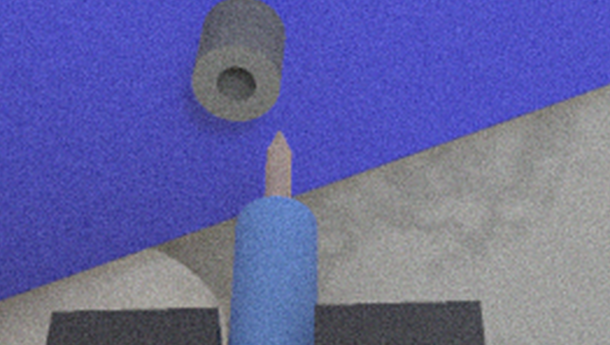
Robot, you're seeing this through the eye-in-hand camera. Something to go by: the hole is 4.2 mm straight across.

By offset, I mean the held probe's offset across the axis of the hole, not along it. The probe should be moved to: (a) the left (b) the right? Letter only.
a
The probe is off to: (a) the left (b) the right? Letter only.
b
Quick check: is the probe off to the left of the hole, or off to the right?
It's off to the right.
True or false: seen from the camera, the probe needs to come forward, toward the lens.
False
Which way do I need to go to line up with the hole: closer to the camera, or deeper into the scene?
Deeper into the scene.
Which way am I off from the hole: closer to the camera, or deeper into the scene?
Closer to the camera.
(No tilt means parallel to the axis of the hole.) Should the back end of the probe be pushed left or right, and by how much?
Left, 3°
